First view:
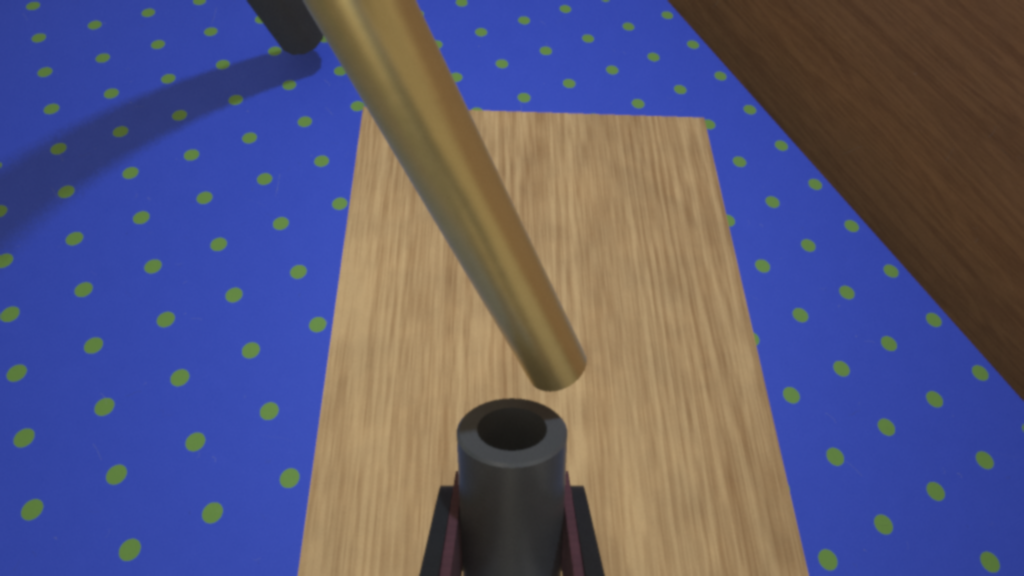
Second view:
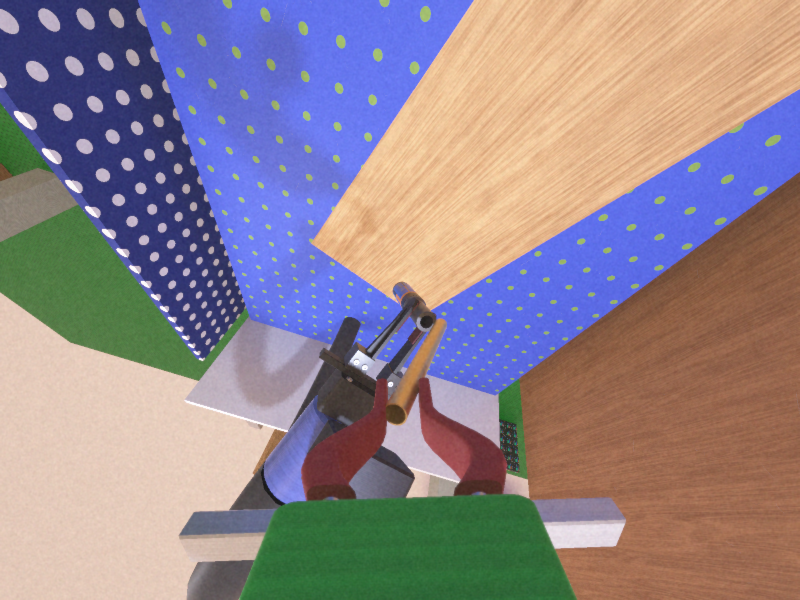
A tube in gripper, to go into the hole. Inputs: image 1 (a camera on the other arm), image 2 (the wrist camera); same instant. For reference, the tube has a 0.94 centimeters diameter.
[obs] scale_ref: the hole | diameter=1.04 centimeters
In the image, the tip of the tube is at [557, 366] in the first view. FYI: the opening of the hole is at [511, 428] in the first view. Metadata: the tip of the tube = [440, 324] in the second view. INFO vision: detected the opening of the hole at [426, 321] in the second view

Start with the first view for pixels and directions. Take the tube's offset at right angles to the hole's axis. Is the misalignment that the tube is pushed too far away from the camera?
Yes

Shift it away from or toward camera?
Toward

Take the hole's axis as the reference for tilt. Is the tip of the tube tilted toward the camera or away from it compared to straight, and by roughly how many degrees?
Away from the camera, 18°

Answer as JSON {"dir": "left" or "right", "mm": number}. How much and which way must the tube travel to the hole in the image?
{"dir": "left", "mm": 7}

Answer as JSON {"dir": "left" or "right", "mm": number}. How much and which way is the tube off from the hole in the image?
{"dir": "right", "mm": 7}

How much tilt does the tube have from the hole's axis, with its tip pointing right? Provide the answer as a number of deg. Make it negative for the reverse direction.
22

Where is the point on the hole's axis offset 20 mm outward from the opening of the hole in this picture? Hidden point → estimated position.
[511, 305]

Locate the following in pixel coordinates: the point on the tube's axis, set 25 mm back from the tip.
[490, 243]

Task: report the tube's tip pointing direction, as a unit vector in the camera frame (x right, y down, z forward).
[0.38, 0.70, 0.60]

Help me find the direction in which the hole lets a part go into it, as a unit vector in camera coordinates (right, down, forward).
[0.00, 0.92, 0.39]

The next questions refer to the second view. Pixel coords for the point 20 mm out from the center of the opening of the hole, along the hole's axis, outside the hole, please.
[434, 331]

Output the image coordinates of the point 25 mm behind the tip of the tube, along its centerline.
[434, 336]

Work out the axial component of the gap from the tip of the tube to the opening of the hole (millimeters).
7 mm

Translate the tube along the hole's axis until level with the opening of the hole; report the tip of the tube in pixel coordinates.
[437, 321]

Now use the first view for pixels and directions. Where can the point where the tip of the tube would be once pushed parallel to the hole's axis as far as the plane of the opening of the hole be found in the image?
[555, 405]

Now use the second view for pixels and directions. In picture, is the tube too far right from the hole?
Yes

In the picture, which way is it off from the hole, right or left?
right
